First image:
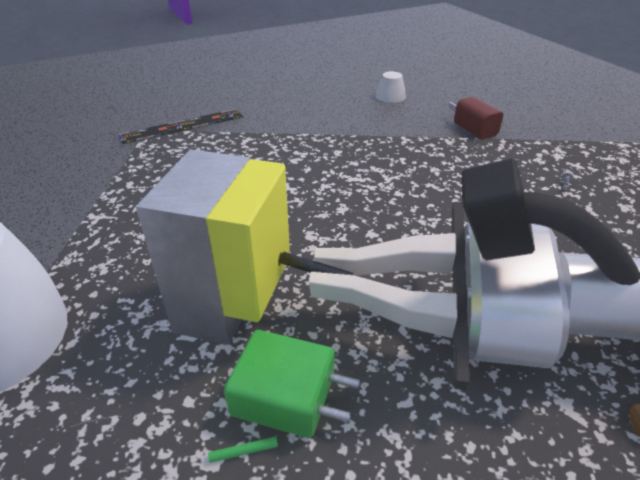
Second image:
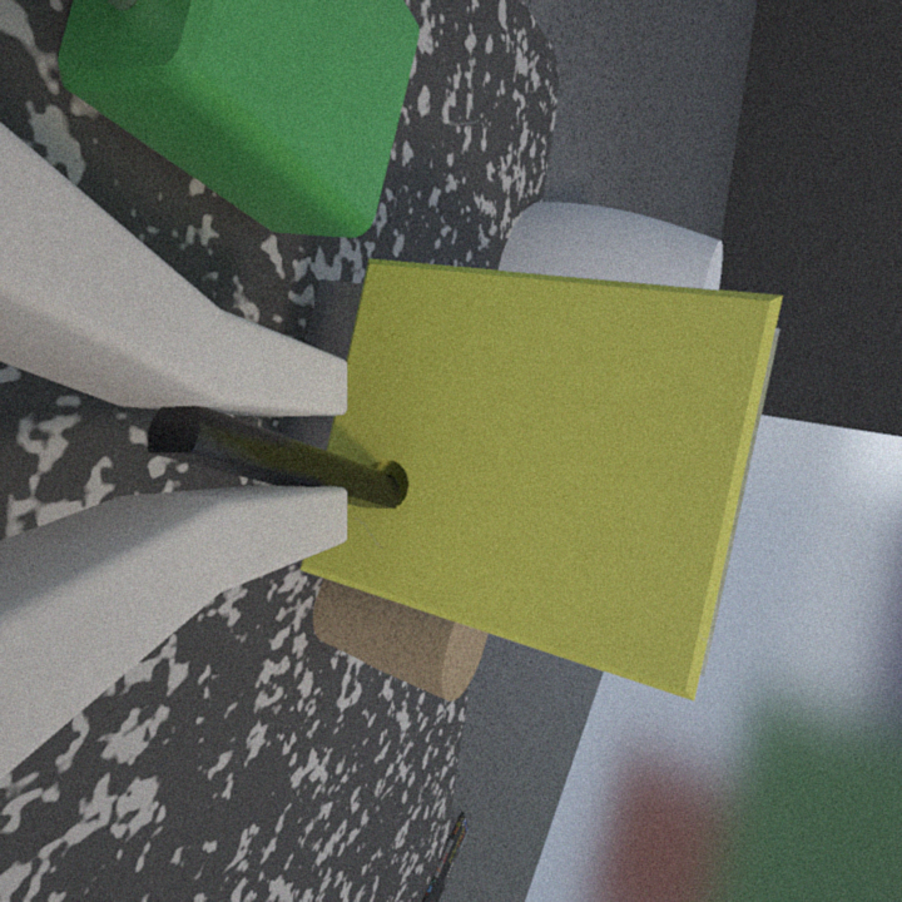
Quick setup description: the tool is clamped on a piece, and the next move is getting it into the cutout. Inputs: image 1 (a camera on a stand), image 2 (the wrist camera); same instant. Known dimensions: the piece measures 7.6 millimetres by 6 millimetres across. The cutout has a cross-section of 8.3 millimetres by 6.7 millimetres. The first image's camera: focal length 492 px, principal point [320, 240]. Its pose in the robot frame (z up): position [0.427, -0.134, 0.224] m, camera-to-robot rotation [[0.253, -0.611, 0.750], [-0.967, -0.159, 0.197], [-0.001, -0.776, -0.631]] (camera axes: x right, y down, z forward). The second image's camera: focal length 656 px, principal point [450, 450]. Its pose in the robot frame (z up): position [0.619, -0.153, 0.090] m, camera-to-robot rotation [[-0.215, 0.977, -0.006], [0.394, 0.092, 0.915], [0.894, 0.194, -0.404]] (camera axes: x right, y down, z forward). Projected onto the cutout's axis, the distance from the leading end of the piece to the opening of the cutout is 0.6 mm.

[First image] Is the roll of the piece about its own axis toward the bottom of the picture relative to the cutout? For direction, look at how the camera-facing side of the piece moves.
yes
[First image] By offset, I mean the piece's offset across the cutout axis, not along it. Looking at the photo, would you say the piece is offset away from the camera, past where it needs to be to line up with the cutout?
Yes
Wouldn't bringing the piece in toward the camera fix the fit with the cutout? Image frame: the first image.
Yes
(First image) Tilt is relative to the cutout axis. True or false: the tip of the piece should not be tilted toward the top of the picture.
True
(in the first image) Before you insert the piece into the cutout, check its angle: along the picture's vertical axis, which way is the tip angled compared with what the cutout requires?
Up
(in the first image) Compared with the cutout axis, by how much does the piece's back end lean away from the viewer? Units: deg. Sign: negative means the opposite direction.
-2
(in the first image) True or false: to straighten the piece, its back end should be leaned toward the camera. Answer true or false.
false
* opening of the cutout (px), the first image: [280, 258]
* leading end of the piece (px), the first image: [282, 257]
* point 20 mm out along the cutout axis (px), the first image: [314, 264]
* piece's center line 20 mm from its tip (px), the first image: [314, 267]
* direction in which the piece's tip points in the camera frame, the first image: [-0.93, -0.28, 0.24]
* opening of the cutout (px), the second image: [385, 484]
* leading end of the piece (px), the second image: [380, 495]
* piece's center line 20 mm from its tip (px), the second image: [303, 472]
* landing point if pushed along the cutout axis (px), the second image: [382, 495]
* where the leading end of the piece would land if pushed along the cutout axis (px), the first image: [281, 257]
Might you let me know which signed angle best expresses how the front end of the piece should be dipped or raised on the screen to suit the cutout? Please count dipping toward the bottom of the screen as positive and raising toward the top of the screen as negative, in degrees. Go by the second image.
-7°
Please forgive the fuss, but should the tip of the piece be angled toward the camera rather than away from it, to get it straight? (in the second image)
No
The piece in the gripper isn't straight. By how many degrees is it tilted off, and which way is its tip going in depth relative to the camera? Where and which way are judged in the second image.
3°, tip toward the camera
